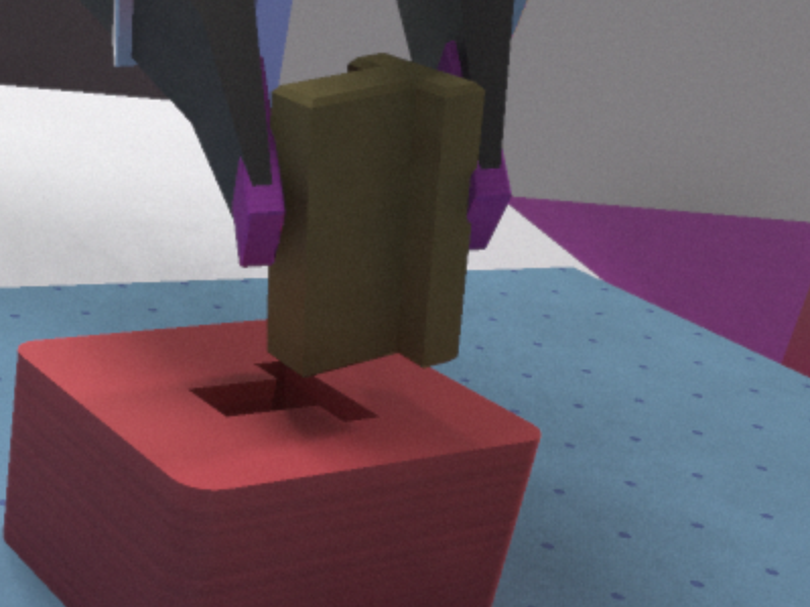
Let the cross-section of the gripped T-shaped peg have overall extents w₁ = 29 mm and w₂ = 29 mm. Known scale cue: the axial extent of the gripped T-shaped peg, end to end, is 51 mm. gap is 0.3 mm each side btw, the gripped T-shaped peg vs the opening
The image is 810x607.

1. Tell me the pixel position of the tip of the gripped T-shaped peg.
(348, 352)

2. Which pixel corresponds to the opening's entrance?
(271, 394)

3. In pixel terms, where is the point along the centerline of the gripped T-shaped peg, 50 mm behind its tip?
(362, 85)

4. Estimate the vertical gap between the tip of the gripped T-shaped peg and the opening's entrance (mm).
7.6 mm

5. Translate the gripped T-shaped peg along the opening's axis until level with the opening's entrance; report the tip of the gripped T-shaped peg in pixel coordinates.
(341, 389)

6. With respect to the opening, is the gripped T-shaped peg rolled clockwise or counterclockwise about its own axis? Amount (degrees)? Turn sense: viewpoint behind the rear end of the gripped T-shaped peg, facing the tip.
Clockwise, 4°

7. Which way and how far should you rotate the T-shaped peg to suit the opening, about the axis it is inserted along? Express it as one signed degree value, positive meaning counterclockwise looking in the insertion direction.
+4°

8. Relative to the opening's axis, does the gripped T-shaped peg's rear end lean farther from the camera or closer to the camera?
Closer

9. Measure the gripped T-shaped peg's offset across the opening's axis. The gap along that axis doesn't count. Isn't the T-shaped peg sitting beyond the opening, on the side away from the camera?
Yes

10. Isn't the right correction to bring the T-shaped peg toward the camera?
Yes

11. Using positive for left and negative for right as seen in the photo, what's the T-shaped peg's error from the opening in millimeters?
-13.0 mm

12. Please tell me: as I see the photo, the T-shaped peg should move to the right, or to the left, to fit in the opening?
To the left

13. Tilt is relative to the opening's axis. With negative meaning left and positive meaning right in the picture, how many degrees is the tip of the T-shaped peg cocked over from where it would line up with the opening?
8°
